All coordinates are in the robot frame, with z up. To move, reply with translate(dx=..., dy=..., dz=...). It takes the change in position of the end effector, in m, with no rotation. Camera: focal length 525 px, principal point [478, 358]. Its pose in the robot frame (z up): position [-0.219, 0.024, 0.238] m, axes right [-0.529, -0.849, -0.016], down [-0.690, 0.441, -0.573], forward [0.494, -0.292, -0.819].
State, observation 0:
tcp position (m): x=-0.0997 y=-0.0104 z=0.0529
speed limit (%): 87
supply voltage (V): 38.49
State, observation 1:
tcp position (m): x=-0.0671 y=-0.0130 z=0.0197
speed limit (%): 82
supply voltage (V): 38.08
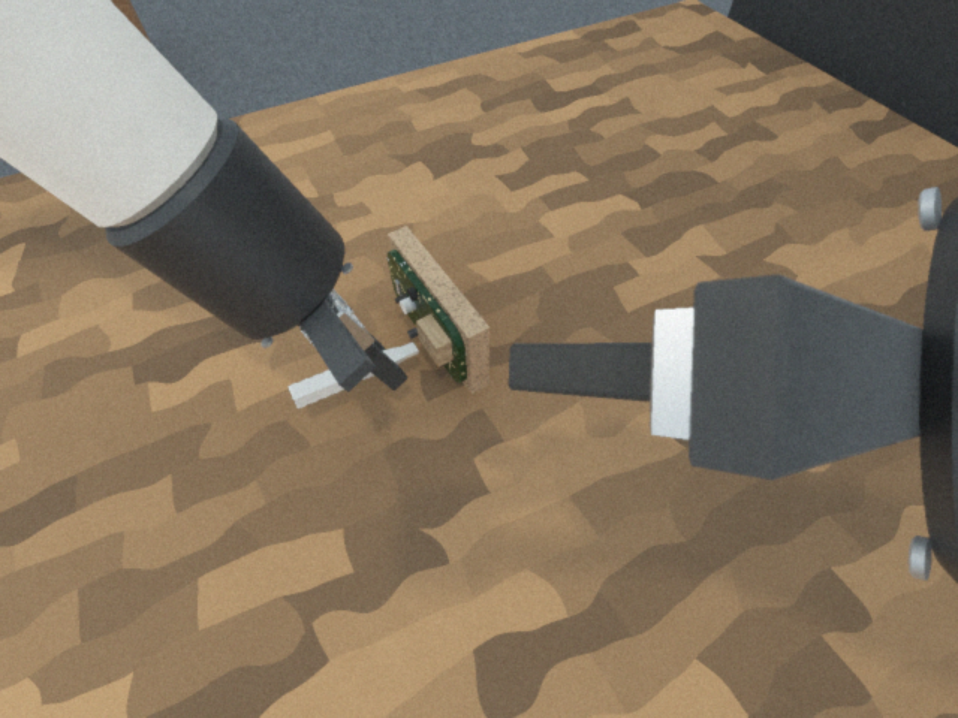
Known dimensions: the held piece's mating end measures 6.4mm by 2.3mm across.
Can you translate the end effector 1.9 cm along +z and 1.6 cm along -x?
translate(dx=-0.0160, dy=0.0000, dz=0.0190)
